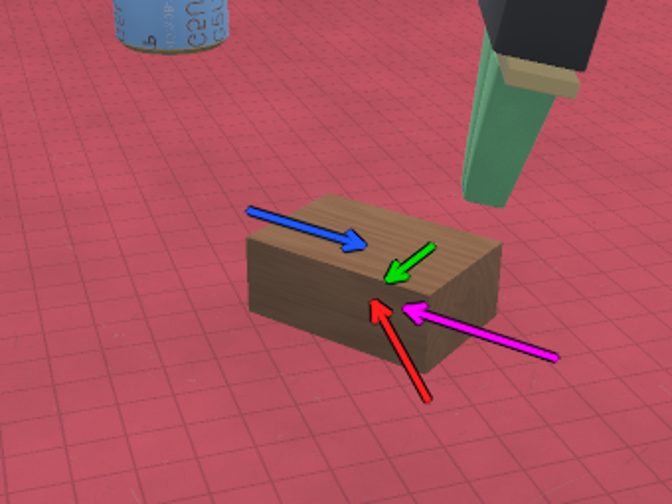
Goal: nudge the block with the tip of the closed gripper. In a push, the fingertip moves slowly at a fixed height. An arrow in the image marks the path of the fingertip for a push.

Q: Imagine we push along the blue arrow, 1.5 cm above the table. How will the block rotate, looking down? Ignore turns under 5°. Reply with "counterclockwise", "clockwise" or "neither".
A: clockwise
